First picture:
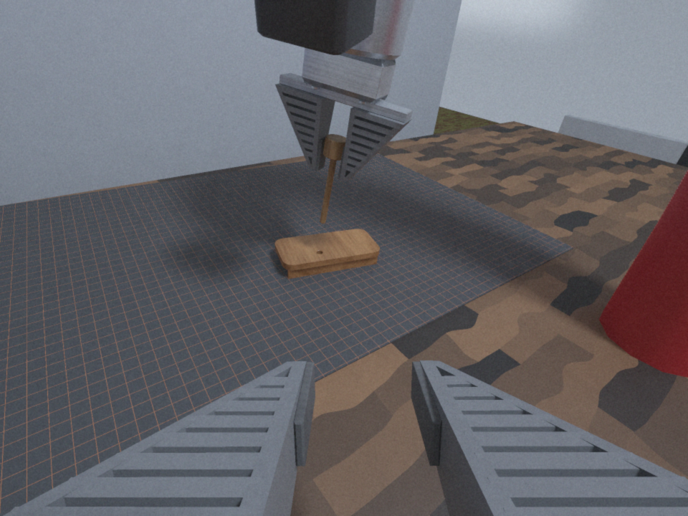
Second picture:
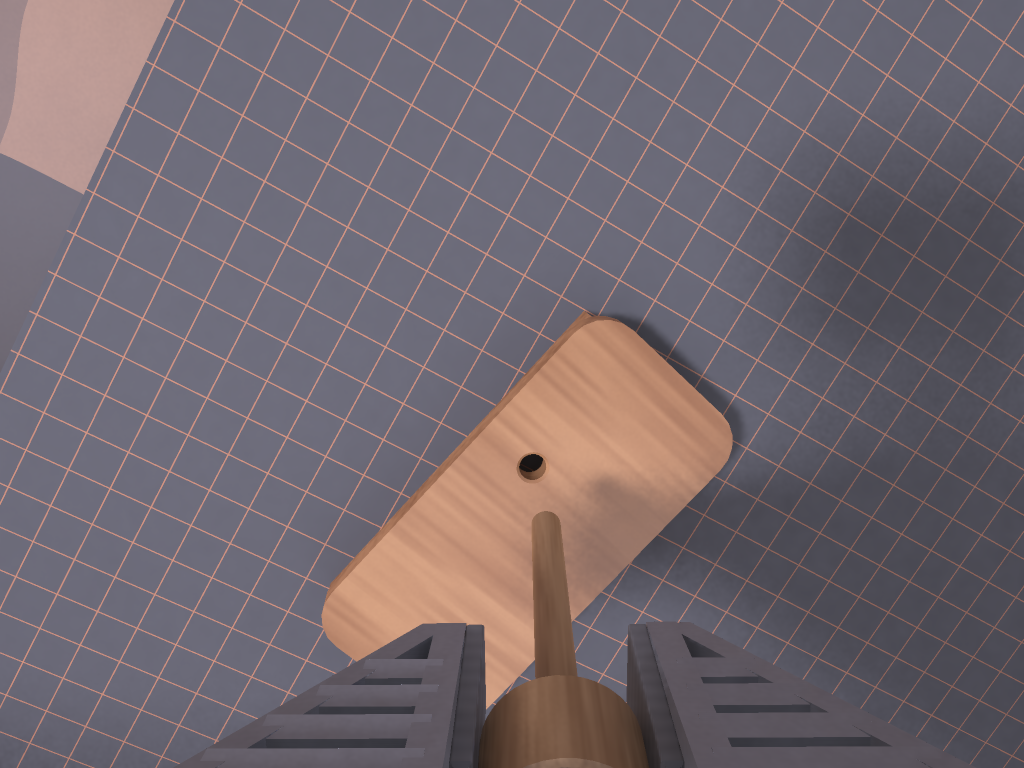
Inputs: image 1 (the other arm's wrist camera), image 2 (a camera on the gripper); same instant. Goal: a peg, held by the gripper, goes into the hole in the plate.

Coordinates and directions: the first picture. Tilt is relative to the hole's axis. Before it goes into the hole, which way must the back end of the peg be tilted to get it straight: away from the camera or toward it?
The back end must be tilted 3° away from the camera.

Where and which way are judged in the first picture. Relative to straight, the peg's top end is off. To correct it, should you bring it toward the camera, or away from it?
away

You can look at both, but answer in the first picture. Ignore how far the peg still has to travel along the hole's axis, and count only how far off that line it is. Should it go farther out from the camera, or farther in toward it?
Farther out from the camera, 1.2 mm.

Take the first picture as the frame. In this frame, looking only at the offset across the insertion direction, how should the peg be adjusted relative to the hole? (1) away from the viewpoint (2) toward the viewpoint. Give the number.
1

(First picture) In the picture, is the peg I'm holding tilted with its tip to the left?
Yes

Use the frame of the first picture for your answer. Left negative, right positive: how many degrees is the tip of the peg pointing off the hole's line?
-6°
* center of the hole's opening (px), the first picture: (319, 252)
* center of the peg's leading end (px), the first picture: (322, 222)
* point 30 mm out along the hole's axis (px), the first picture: (321, 221)
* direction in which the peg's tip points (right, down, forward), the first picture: [-0.18, 0.79, 0.58]
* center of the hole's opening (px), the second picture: (533, 467)
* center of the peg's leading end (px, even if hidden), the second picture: (545, 523)
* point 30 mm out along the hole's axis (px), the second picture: (555, 525)
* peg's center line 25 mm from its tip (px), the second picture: (550, 593)
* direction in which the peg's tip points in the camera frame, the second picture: [0.01, -0.23, 0.97]
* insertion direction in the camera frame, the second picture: [-0.10, -0.23, 0.97]
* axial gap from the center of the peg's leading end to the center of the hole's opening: 30.0 mm
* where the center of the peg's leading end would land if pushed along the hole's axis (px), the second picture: (525, 465)
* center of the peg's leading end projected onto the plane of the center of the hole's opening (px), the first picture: (320, 252)

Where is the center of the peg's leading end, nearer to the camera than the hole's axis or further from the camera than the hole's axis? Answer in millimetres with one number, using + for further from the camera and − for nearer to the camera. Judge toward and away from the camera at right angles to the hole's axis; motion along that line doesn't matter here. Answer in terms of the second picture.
-1.0

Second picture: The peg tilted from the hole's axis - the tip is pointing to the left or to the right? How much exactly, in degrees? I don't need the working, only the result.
6° right
